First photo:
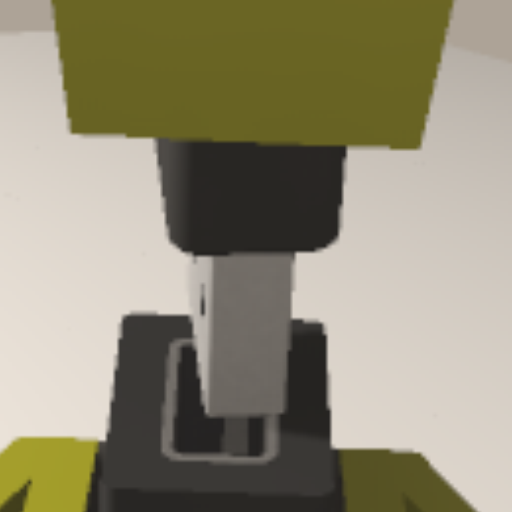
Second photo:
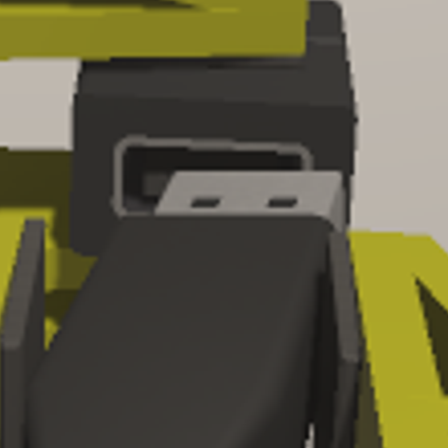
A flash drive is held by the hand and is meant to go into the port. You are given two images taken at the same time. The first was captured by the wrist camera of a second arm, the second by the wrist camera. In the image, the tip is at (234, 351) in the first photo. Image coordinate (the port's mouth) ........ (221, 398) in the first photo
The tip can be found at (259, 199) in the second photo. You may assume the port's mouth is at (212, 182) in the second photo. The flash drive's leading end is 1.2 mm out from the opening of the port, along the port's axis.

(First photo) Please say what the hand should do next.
Swing the flash drive's back end 10.2° further from the camera, pivoting on its tip. Turn it 7.0° clockwise, as seen from its back end. Shift the flash drive 0.7 mm to the left and 3.4 mm nearer to the camera. Then slide it straight in.

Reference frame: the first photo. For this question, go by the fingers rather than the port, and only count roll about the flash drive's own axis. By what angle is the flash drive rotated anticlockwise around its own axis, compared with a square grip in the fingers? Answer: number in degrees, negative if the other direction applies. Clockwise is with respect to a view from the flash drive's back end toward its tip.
7.0

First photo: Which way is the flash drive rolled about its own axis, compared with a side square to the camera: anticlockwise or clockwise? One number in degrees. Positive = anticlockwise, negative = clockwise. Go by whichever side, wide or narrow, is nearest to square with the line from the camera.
7.5

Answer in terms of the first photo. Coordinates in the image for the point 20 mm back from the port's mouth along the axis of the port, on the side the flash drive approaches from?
(233, 64)

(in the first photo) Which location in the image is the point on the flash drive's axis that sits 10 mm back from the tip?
(240, 209)

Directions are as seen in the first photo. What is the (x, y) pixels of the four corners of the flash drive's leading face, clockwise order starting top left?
(186, 290), (260, 287), (285, 416), (205, 420)

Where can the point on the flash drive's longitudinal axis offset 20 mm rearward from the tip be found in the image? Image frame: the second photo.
(206, 328)

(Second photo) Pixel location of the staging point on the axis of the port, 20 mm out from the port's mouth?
(209, 312)

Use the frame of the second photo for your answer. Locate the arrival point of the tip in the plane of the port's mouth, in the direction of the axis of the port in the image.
(259, 192)

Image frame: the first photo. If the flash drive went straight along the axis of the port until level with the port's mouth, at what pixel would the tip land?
(233, 369)

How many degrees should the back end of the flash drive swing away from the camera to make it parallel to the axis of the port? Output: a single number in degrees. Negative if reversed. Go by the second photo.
0.5

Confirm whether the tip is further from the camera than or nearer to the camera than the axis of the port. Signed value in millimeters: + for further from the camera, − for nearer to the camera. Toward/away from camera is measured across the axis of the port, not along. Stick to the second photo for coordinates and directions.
0.9

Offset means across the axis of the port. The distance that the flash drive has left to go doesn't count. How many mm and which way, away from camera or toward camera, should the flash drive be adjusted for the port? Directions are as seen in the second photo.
0.9 mm toward the camera.
